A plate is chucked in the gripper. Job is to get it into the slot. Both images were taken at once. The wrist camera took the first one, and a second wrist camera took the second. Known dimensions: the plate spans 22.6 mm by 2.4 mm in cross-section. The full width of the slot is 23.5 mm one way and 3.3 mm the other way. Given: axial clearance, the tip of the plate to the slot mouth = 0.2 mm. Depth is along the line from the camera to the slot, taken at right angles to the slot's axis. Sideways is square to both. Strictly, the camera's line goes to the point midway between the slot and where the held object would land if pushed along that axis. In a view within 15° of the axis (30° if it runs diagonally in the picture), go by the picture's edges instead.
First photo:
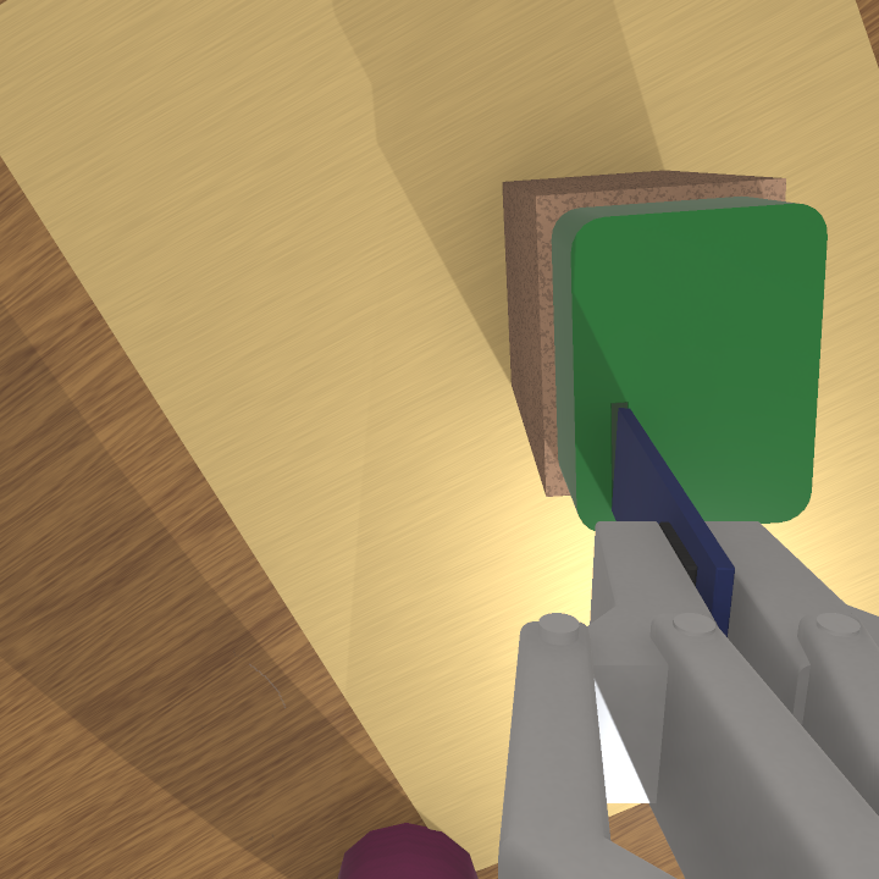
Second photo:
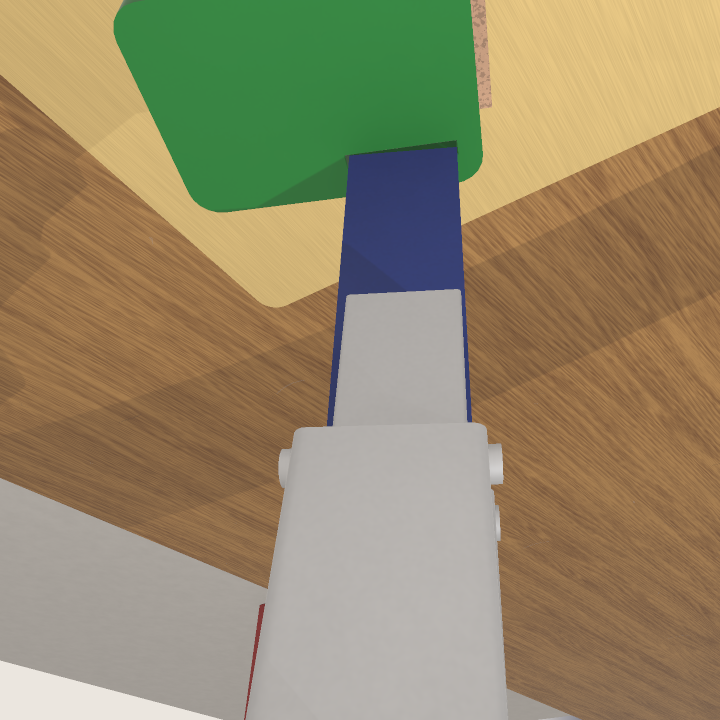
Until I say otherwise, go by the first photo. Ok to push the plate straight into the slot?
No. Twist the plate 3.9° anticlockwise, as seen from its tail end. Then slide it straight in.
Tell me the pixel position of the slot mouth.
[620, 457]
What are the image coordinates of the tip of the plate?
[620, 460]
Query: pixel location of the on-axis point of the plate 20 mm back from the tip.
[638, 495]
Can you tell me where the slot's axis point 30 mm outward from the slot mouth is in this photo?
[653, 512]
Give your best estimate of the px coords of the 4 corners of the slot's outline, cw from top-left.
[611, 403], [627, 402], [628, 509], [612, 510]
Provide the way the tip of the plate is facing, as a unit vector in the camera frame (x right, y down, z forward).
[0.02, -0.31, 0.95]
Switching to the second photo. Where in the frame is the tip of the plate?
[403, 155]
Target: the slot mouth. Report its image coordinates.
[400, 155]
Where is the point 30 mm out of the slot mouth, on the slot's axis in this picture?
[398, 254]
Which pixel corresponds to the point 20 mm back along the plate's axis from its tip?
[402, 220]
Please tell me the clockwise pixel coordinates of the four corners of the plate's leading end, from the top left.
[349, 154], [456, 146], [457, 155], [350, 163]
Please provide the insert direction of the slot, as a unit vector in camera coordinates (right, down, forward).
[0.05, -0.79, 0.61]
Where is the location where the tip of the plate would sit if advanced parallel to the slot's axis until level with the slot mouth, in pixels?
[403, 154]
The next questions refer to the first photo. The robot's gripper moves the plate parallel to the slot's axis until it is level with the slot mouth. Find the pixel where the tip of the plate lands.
[620, 459]
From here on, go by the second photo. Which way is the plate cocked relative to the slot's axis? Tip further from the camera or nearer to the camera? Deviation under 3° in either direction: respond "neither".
neither
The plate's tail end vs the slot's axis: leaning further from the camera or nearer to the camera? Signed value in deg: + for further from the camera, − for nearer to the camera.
+1.3
